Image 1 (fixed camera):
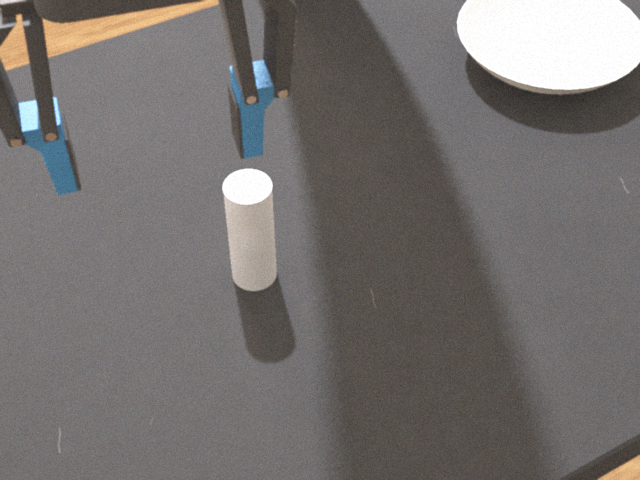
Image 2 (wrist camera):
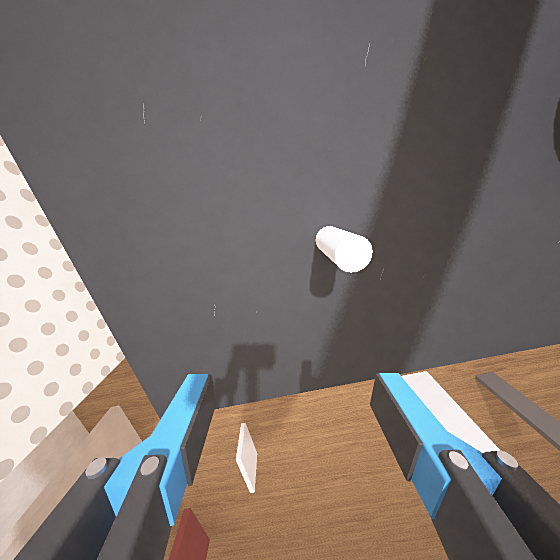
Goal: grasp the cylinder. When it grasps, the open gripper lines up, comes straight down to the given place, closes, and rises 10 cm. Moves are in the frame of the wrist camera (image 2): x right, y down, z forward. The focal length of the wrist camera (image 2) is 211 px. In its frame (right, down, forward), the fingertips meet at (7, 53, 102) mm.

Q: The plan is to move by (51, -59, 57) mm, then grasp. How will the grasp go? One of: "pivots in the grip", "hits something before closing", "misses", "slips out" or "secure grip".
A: misses

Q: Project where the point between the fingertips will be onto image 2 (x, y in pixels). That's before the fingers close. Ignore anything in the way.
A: (356, 272)

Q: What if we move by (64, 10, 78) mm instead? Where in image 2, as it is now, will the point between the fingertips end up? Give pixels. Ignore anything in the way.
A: (362, 353)

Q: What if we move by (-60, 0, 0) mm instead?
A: (170, 389)

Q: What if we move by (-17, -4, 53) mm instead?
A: (266, 346)

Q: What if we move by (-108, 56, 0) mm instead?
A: (72, 504)

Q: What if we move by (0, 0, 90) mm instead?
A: (287, 338)

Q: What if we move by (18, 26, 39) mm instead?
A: (316, 398)

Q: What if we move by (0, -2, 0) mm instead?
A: (293, 384)

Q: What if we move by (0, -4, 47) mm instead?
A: (289, 349)
